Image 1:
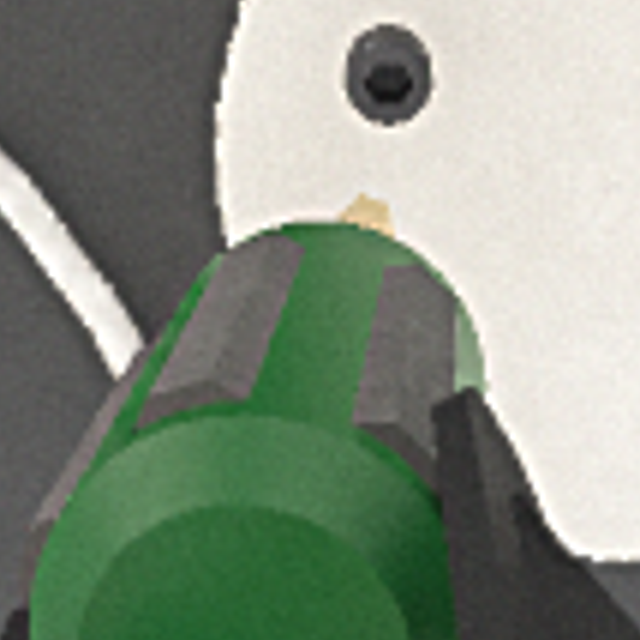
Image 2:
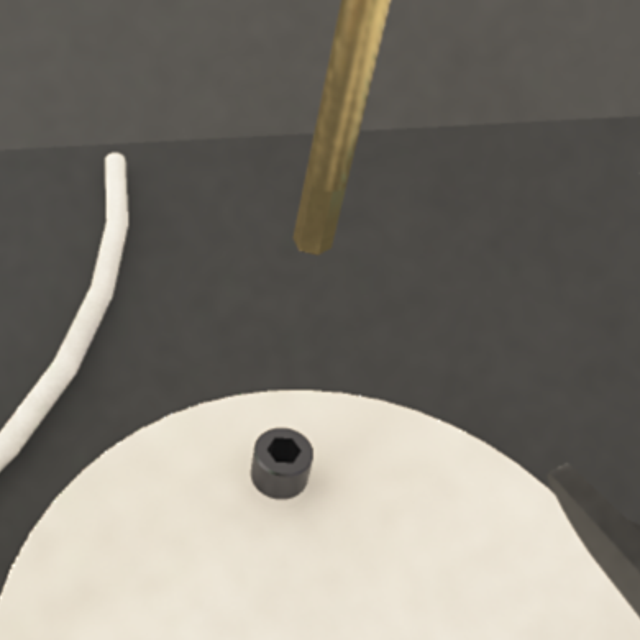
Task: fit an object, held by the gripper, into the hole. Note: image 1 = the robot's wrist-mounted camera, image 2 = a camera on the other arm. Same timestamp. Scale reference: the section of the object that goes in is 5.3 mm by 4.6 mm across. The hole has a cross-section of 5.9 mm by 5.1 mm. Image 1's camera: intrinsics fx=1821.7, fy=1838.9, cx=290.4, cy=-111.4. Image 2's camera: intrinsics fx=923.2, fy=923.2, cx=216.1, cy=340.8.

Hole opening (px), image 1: x=388, y=84
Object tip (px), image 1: x=367, y=221
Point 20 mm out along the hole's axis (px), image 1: x=390, y=140
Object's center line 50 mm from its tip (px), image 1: x=311, y=424
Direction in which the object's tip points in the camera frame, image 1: [0.11, -0.07, 0.99]
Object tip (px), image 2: x=311, y=245
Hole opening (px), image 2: x=284, y=450
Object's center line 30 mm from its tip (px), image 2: x=360, y=24
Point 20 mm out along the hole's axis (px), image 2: x=298, y=373
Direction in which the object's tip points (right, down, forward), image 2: [-0.11, 0.74, 0.66]
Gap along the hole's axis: 43.8 mm
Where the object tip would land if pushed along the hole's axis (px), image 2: x=277, y=439
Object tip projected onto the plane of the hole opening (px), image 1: x=367, y=81
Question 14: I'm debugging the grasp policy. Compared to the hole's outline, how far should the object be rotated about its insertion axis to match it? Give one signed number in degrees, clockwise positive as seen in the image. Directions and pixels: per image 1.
-16.9°
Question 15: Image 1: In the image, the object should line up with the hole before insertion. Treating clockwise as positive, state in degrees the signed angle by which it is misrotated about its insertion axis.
+16.9°
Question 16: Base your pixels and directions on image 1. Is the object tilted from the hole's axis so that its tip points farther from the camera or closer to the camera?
Farther
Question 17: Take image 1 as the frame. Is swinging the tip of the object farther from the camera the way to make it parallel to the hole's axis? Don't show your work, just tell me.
No
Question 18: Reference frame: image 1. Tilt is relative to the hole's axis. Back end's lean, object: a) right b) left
b
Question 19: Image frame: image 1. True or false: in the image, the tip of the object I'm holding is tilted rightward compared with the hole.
True
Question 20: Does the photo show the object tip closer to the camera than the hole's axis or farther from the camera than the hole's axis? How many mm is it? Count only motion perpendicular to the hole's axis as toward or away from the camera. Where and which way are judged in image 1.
Closer, 0.3 mm
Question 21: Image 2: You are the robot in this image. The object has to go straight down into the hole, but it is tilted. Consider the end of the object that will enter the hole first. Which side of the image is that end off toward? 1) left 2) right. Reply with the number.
1
